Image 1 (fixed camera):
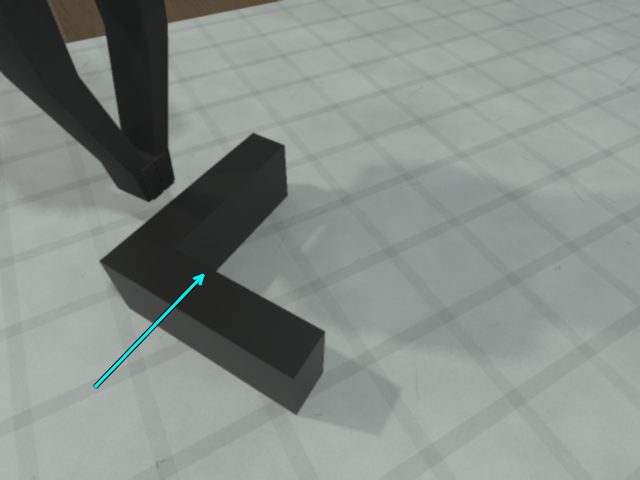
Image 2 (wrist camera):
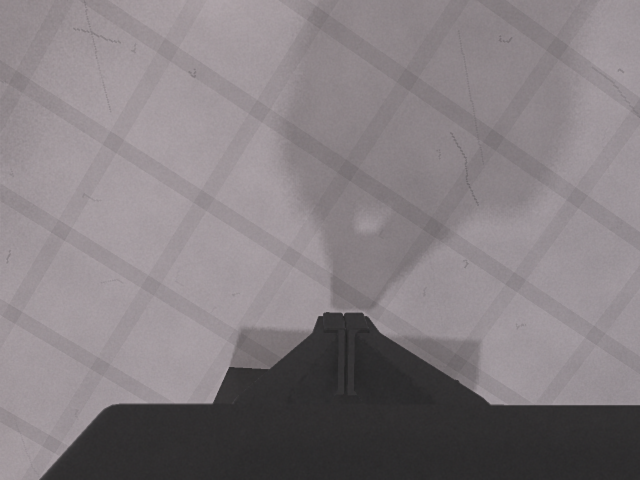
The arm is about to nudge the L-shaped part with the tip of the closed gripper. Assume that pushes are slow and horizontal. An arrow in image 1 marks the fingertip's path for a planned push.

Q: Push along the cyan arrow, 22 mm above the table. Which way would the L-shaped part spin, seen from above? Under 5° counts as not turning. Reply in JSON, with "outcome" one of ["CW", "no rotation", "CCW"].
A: {"outcome": "no rotation"}
